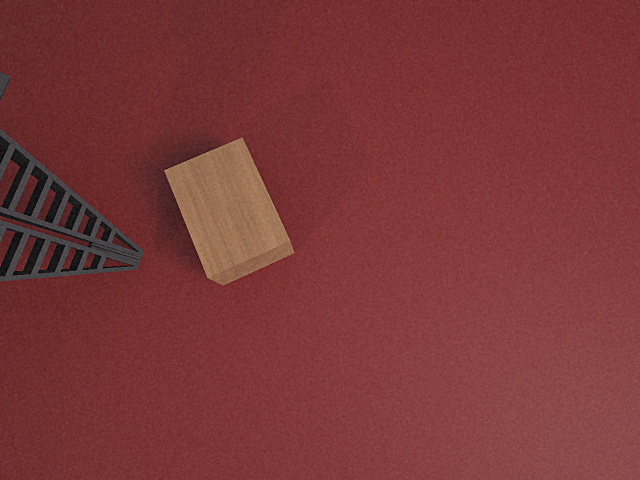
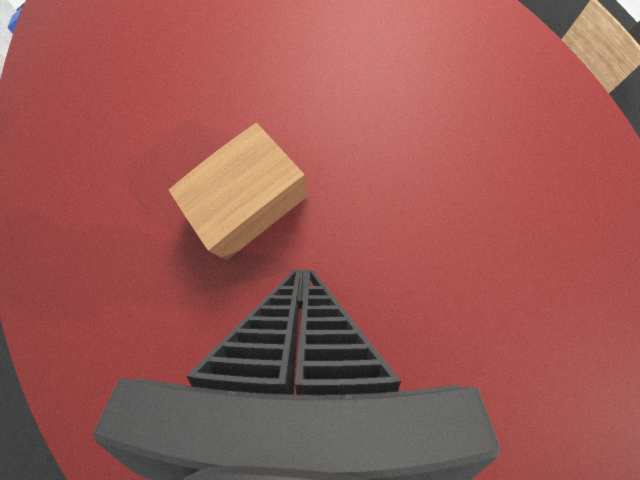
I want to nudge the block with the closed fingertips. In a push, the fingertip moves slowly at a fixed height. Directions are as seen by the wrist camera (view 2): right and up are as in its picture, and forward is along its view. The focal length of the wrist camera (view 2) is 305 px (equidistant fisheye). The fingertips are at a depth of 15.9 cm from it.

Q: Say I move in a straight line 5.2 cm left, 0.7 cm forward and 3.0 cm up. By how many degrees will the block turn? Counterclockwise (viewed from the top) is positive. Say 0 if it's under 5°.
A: -37
